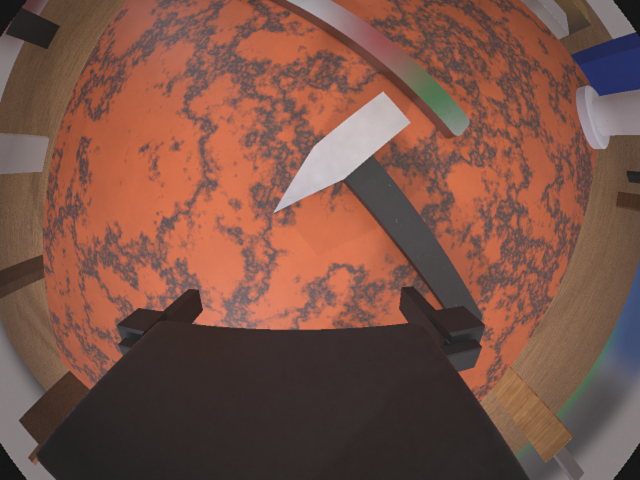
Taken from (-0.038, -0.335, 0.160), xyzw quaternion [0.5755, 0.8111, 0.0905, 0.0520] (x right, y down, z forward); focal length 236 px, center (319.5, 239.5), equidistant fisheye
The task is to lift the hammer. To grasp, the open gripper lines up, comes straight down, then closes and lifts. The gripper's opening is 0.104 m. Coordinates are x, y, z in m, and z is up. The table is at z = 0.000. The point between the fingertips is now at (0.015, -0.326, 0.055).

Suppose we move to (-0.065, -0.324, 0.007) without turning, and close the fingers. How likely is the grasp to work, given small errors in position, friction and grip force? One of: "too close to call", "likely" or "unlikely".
too close to call
